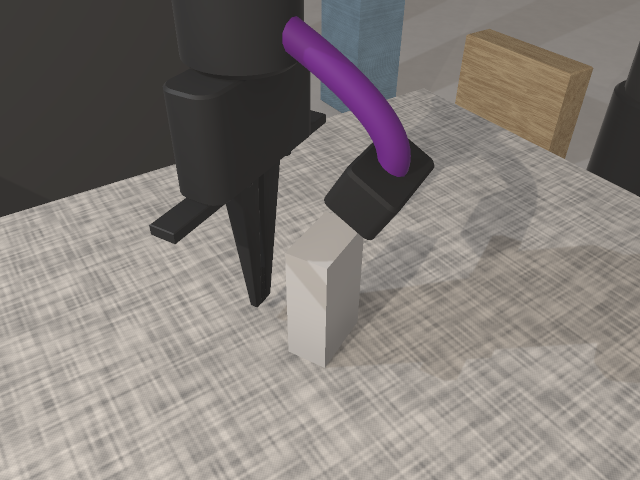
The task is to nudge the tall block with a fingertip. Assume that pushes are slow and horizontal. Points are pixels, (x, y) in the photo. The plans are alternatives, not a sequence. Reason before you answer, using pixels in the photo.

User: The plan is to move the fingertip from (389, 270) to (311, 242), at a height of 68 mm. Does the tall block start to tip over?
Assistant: Center of mass: (325, 290)
The push is 68 mm up, and the edge of the base is 12 mm past the center of mass.
Tipping takes table friction over about 0.2, and most tables have more.
Answer: Yes.

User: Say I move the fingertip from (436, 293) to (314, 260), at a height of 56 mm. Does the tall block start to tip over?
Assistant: Center of mass: (325, 290)
The push is 56 mm up, and the edge of the base is 12 mm past the center of mass.
Tipping takes table friction over about 0.2, and most tables have more.
Answer: Yes
